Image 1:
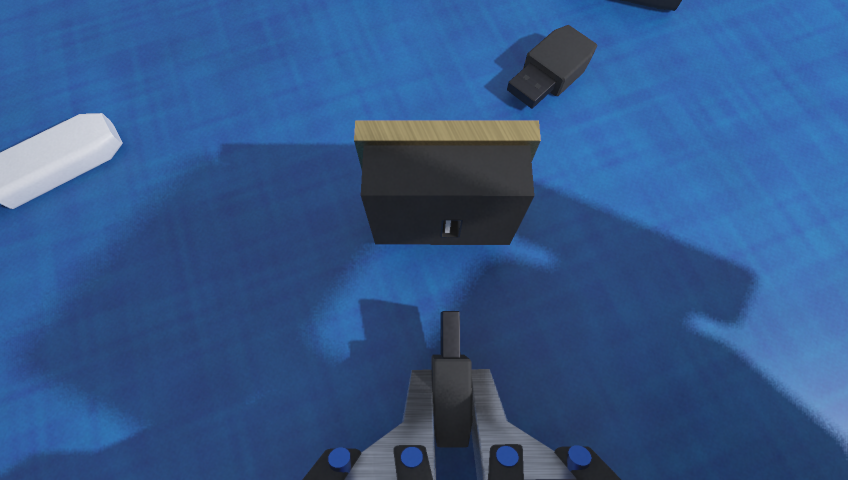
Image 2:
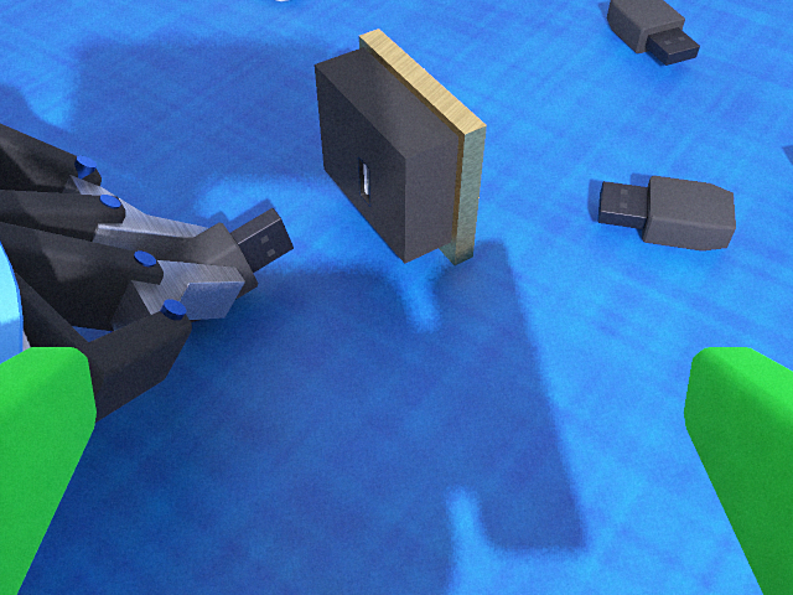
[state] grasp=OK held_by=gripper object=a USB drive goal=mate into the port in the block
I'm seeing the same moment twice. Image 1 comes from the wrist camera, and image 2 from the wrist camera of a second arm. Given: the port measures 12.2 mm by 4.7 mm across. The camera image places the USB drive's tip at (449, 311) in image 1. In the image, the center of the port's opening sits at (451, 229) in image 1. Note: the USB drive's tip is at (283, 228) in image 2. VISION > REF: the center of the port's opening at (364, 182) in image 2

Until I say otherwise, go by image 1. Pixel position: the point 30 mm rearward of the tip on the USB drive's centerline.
(450, 427)
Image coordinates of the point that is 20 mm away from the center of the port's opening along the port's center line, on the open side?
(452, 298)
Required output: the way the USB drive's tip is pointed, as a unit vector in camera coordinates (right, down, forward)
[0.00, -0.99, 0.16]
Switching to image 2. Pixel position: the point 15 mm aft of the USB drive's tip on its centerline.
(229, 260)
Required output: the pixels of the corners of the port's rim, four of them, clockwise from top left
(358, 157), (368, 168), (370, 205), (360, 195)
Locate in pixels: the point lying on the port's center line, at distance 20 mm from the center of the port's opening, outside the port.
(292, 212)
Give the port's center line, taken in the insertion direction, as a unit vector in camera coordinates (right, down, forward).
[0.85, -0.41, 0.33]
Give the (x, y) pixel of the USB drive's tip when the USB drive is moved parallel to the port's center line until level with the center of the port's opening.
(364, 194)
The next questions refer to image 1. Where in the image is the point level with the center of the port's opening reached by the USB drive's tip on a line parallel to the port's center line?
(448, 234)
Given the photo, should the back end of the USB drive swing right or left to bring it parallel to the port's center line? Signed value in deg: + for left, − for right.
-0.1
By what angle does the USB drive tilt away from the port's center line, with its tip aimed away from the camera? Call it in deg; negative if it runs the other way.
-10.8
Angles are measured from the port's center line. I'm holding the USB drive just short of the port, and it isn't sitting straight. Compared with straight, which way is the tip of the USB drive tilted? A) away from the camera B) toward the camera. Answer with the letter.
B
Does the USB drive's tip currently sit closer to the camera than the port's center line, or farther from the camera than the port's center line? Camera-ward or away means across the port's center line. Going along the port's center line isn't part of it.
Farther
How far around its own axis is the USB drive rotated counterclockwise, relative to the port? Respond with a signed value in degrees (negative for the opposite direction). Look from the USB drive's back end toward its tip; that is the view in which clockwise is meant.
-0.6
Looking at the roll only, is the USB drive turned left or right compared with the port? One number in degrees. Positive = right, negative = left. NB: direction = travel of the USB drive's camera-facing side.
+0.6
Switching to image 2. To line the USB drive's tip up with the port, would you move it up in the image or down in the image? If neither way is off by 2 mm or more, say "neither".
Up
